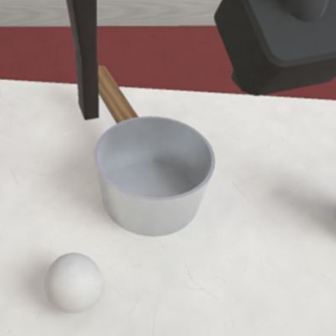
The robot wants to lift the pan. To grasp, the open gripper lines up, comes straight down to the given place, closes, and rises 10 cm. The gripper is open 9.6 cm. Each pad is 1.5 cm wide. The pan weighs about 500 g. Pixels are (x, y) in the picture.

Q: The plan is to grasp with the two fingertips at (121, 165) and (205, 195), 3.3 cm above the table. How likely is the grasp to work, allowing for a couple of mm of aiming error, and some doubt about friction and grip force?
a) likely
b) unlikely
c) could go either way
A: c
